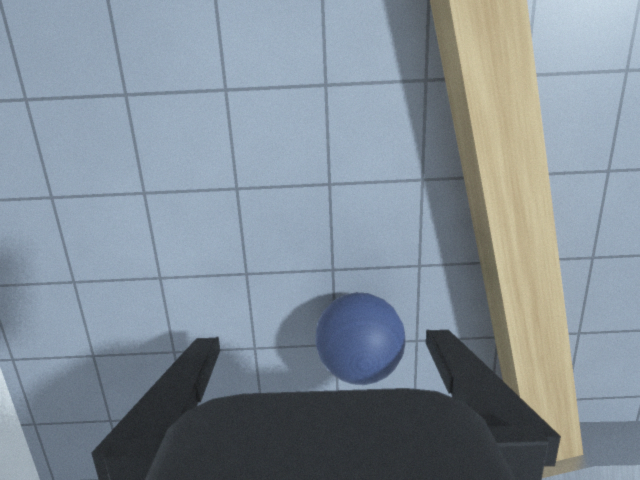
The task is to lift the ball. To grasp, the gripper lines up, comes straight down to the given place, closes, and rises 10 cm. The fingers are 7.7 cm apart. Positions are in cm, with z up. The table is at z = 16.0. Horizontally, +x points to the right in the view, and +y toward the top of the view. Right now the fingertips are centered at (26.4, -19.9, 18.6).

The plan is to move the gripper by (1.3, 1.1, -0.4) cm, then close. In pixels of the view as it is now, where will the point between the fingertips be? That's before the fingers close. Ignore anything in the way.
(357, 309)

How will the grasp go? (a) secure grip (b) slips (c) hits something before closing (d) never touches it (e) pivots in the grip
b

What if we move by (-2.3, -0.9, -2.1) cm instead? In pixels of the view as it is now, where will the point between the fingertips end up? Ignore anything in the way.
(267, 331)

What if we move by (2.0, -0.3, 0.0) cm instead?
(375, 347)
